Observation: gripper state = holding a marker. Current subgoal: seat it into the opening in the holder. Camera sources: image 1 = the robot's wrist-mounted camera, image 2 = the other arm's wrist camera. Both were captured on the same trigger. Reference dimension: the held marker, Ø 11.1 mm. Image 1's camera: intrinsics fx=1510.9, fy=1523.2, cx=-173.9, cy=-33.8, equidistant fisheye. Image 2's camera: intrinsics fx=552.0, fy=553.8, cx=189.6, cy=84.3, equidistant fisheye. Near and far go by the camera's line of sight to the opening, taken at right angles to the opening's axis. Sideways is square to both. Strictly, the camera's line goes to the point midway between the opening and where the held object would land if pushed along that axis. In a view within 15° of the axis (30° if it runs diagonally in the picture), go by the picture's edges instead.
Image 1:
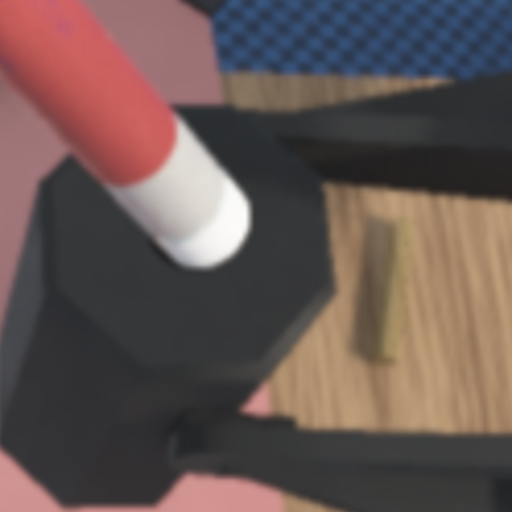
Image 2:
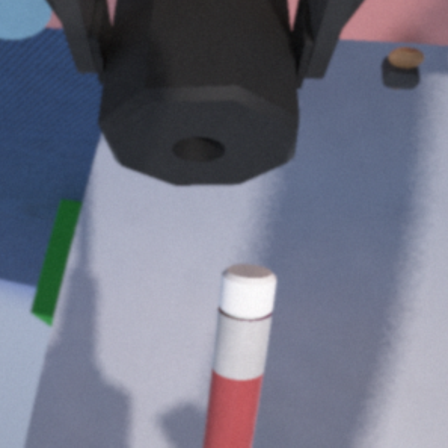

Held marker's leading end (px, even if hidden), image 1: [208, 227]
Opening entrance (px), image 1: [188, 230]
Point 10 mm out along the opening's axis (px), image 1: [203, 201]
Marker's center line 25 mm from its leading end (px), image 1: [122, 130]
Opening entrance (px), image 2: [198, 150]
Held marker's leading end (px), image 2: [249, 271]
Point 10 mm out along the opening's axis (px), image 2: [197, 192]
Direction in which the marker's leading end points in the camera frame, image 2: [0.08, -1.00, 0.01]
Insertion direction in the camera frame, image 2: [0.03, -0.82, 0.57]
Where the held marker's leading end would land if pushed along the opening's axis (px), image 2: [247, 156]
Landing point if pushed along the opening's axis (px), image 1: [168, 302]

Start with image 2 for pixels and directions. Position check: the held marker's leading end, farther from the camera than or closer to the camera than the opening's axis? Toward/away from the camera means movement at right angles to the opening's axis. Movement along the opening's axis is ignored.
Farther

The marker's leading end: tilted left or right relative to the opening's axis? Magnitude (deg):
5 degrees right

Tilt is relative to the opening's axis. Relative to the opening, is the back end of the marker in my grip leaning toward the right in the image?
No

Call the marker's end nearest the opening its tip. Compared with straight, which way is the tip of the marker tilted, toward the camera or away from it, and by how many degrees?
Toward the camera, 34°

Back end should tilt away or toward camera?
toward

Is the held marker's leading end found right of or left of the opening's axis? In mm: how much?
10.8 mm right

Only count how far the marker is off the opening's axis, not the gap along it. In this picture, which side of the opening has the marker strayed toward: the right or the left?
It has strayed toward the right.
